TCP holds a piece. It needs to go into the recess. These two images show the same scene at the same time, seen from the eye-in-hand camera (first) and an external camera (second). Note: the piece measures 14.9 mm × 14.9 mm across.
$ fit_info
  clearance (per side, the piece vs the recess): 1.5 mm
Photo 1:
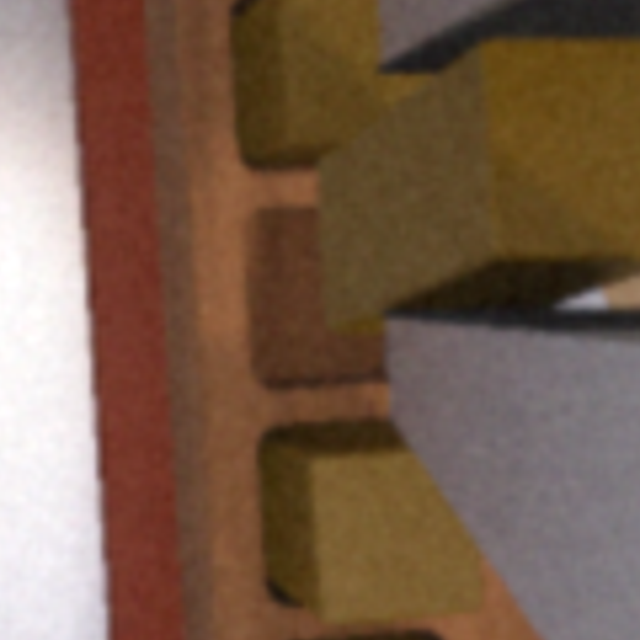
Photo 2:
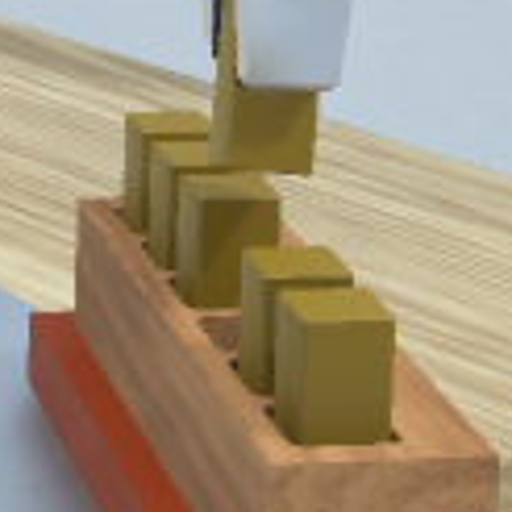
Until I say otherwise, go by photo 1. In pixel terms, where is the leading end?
(404,245)
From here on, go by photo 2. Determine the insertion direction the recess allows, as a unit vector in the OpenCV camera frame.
[-0.03, 1.00, 0.08]
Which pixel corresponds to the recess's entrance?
(258,332)
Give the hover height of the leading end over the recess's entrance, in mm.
27
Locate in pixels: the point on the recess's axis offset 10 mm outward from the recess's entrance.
(260,274)
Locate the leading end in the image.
(259,167)
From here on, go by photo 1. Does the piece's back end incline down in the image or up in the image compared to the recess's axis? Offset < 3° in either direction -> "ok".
Up
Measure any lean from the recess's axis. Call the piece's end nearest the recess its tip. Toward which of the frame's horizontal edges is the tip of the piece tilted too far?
Toward the bottom edge
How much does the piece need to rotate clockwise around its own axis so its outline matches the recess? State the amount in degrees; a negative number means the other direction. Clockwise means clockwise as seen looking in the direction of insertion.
-2
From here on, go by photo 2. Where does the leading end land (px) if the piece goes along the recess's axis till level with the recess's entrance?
(253,323)
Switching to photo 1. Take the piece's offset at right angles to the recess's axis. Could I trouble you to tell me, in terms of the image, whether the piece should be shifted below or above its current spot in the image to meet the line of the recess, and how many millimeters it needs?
Below, 4 mm
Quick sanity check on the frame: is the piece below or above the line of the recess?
Above
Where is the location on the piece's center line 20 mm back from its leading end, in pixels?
(491,199)
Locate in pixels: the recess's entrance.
(336,294)
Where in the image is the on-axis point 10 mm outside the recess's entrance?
(359,295)
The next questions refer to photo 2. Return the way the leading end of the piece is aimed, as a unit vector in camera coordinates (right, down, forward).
[-0.10, 0.99, -0.08]
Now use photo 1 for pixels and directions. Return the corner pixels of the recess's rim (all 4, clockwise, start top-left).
(240,208), (420,197), (432,380), (252,393)
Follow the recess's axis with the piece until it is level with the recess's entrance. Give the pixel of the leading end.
(337,250)
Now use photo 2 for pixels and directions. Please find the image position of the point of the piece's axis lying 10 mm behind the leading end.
(264,107)
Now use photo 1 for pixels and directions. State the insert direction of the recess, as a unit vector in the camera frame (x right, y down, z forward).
[-0.12, 0.02, 0.99]
